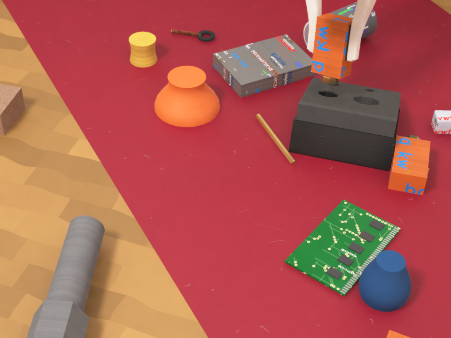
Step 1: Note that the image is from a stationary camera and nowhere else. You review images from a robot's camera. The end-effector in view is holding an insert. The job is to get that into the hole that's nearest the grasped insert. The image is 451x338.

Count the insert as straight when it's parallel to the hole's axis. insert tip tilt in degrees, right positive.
3
